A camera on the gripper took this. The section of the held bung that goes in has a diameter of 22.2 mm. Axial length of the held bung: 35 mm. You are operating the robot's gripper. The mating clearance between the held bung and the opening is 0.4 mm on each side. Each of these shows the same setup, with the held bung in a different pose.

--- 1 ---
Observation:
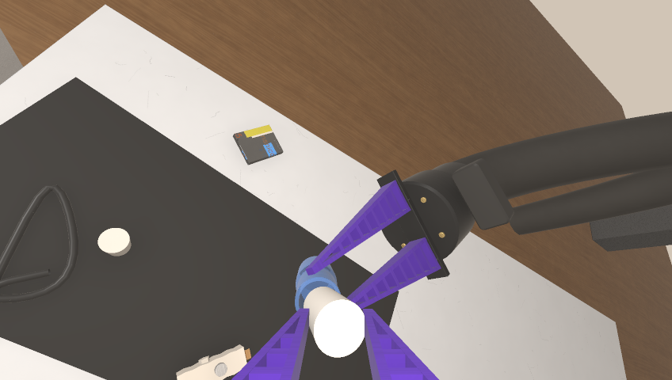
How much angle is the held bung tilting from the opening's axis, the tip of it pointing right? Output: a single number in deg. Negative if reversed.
-10
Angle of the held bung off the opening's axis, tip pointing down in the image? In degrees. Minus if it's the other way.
0
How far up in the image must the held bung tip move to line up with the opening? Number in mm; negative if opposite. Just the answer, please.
0.1
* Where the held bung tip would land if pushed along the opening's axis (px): (321, 301)

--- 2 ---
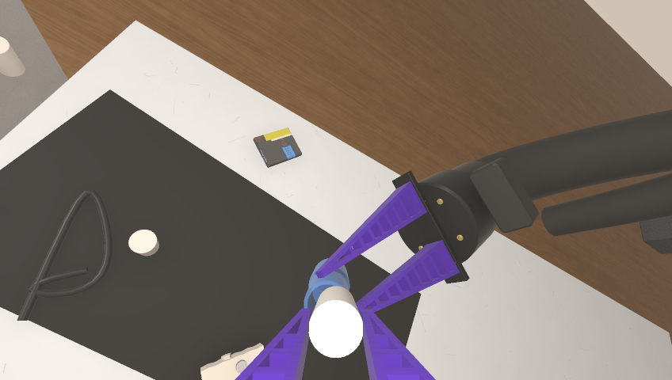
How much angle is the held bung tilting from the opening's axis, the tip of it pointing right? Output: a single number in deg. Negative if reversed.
0
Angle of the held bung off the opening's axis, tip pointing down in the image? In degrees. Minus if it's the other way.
0
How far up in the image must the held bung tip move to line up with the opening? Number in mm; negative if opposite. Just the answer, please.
-2.1
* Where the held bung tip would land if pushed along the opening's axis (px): (336, 300)

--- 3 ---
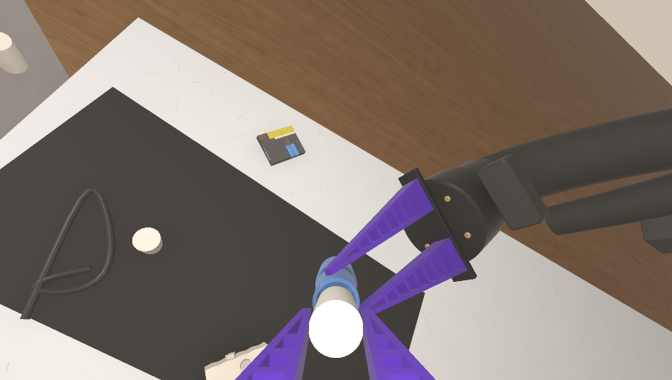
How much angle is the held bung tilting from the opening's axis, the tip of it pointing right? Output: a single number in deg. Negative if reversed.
0
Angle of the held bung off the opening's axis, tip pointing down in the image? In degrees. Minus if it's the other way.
0
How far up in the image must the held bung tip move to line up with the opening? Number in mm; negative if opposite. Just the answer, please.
0.0
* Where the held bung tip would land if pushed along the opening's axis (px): (336, 302)

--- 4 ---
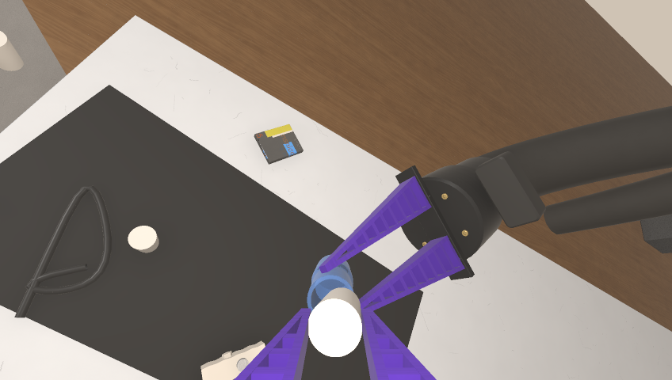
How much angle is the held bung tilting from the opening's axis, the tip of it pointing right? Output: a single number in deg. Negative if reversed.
6
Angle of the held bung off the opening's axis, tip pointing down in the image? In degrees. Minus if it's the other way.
2
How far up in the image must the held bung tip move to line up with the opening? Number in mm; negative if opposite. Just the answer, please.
2.6
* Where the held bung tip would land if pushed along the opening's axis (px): (341, 304)

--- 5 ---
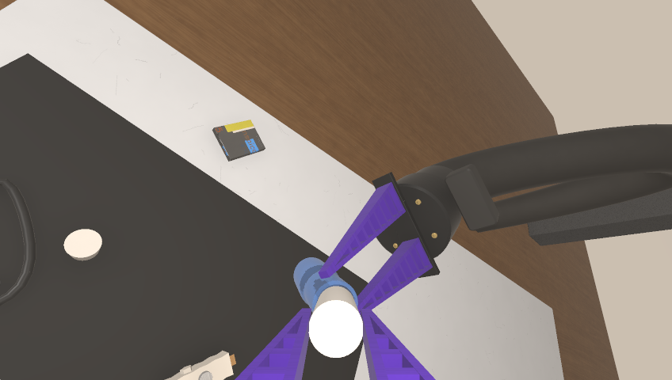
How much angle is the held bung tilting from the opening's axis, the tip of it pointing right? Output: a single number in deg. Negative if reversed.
14
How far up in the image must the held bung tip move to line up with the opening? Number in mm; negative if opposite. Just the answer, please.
-1.9
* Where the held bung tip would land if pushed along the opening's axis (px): (332, 301)

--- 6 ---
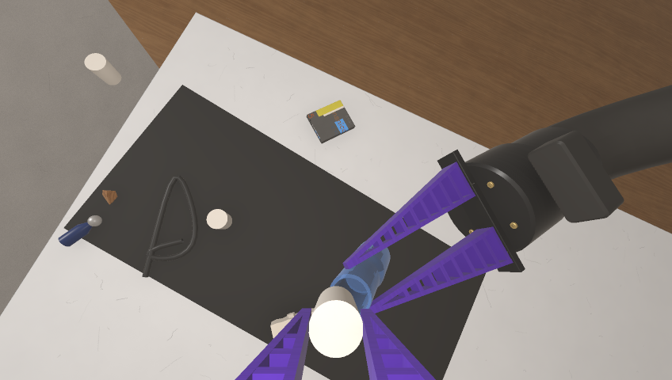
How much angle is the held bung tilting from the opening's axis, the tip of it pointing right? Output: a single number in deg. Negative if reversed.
-16
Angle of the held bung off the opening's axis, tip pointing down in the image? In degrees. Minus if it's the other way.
9
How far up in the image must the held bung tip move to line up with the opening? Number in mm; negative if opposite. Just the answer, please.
-2.5
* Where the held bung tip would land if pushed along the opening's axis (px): (345, 291)

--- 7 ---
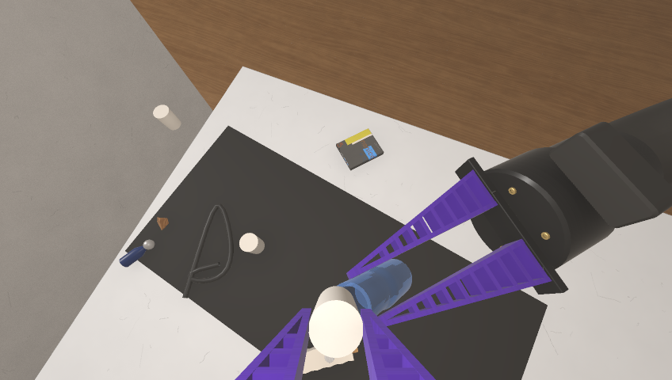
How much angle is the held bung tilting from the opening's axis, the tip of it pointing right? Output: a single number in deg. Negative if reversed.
-27
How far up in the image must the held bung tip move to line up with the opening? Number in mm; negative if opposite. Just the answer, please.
-3.2
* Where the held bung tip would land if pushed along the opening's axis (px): (345, 300)
